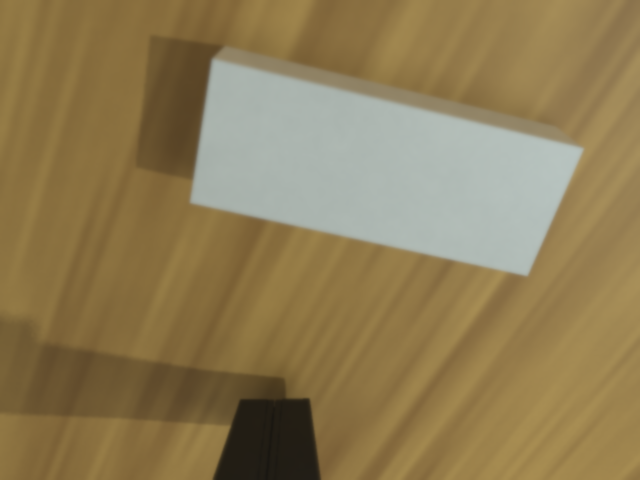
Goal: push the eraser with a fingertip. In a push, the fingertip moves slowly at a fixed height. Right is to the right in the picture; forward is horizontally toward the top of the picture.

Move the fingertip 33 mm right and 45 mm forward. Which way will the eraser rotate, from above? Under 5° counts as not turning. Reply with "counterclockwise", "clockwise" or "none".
counterclockwise
